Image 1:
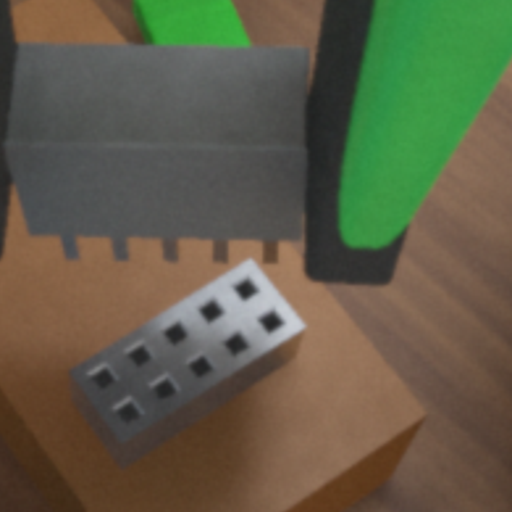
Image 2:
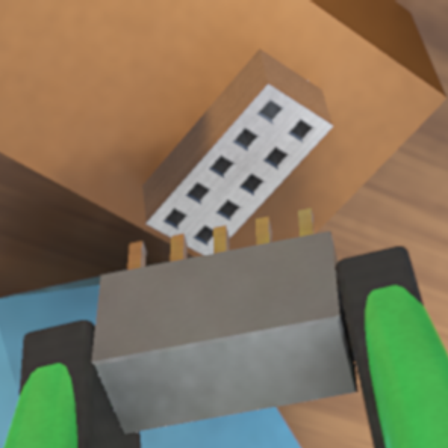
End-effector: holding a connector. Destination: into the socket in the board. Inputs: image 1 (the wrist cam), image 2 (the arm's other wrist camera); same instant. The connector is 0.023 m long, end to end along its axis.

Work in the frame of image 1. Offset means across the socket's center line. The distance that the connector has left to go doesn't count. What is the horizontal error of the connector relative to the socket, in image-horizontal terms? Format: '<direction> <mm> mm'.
left 3 mm
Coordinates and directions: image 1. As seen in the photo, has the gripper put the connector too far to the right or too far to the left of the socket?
It has put it too far to the left.
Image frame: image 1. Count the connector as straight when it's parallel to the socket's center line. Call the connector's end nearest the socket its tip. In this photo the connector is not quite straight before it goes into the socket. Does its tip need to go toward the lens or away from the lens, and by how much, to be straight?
Away from the lens, 2°
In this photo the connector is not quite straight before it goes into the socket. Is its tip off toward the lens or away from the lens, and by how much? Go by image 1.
Toward the lens, 2°
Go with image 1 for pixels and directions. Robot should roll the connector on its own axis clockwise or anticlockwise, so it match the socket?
anticlockwise
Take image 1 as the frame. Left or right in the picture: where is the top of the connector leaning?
Left
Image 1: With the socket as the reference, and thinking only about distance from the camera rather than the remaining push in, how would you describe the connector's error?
Further from the camera than the target
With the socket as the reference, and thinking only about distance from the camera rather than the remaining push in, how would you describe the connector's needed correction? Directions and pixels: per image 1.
Closer to the camera
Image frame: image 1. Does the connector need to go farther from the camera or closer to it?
Closer to the camera, by 4 mm.
